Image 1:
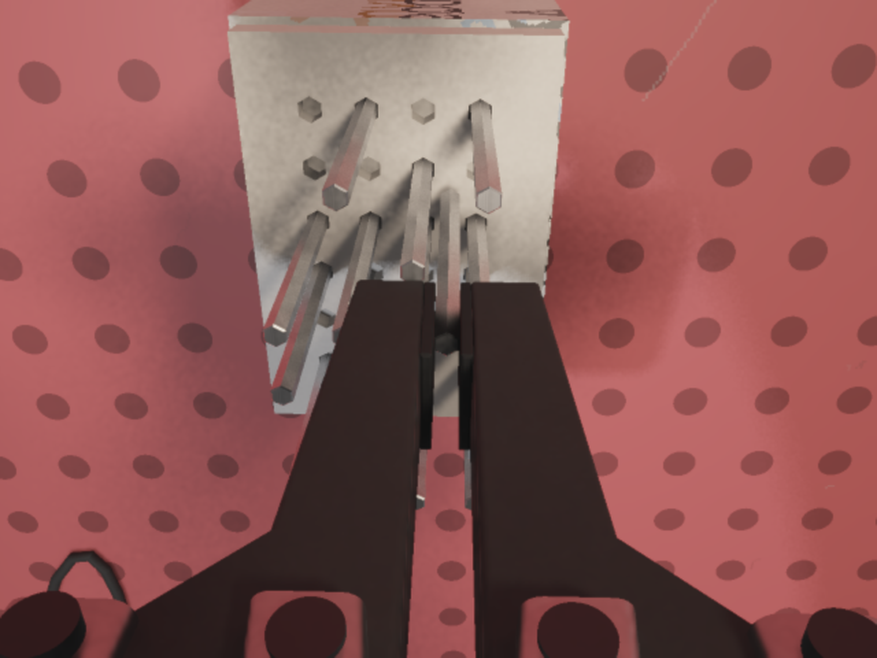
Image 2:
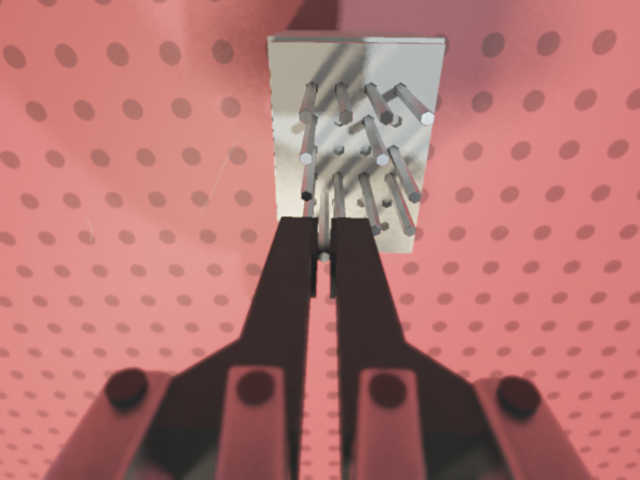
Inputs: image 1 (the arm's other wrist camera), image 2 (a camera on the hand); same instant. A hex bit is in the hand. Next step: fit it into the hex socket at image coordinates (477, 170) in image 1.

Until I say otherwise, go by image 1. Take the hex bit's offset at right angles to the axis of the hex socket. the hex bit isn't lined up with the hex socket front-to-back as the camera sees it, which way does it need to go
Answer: forward, toward the camera

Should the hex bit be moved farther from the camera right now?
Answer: No

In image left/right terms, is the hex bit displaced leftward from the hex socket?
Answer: Yes

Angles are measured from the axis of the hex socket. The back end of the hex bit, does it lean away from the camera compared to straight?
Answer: Yes
